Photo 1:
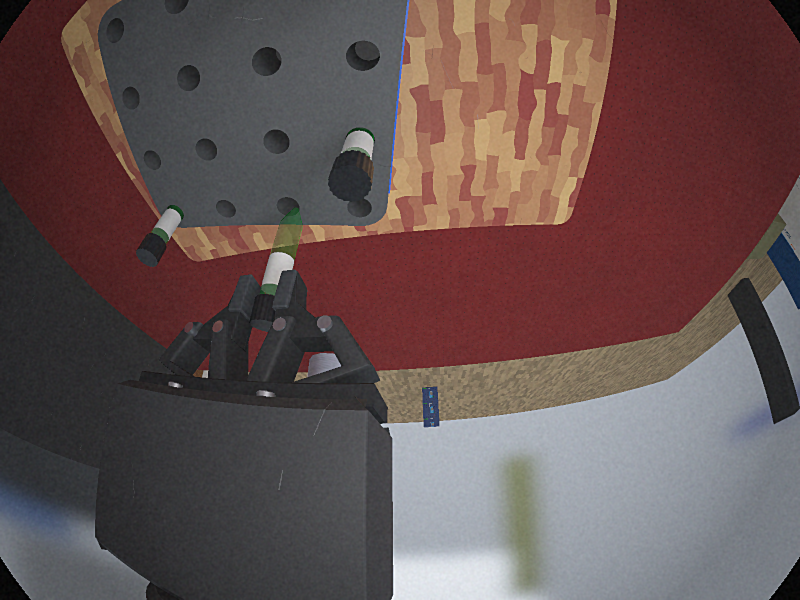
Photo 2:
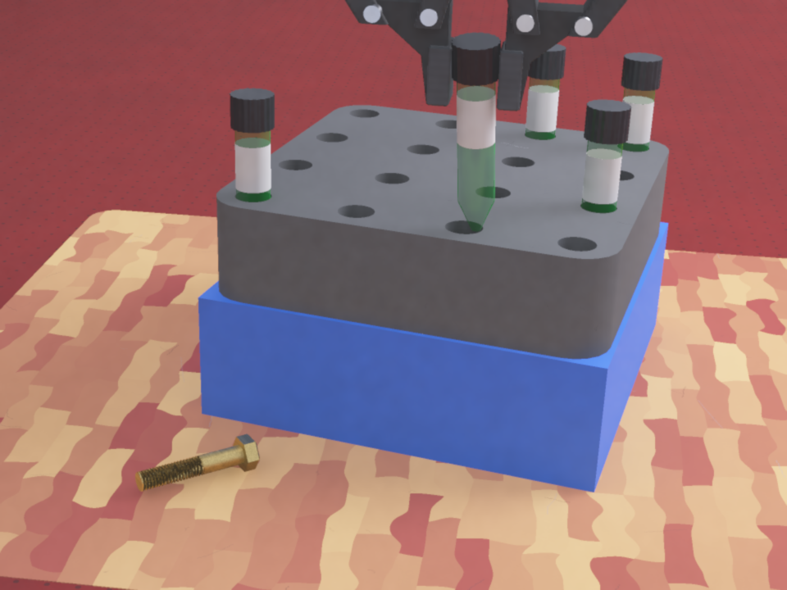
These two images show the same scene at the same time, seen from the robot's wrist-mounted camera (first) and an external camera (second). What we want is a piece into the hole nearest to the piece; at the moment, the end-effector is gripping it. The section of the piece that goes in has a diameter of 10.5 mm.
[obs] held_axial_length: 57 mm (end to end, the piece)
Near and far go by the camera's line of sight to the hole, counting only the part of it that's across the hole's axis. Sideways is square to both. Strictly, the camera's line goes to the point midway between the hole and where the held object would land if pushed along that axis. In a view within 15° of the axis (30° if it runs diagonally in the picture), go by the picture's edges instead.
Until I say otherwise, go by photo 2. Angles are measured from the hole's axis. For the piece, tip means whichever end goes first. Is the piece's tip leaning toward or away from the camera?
It's leaning away from the camera.

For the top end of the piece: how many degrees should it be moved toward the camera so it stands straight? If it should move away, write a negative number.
-8°

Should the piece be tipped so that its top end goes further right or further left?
right

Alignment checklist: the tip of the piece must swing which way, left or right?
left

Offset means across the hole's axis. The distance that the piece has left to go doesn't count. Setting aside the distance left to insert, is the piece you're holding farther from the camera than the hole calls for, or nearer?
Nearer
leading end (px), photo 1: (296, 209)
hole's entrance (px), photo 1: (288, 206)
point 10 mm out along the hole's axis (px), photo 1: (282, 220)
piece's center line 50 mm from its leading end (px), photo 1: (269, 308)
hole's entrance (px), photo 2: (464, 227)
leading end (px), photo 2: (476, 229)
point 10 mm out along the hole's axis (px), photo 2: (465, 194)
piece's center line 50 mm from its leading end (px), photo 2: (476, 66)
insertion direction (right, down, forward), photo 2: [-0.03, 0.91, 0.40]
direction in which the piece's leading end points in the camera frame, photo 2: [0.03, 0.85, 0.53]
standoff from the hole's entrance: 0 mm
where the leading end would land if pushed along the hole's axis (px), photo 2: (476, 230)
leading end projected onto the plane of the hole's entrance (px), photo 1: (296, 208)
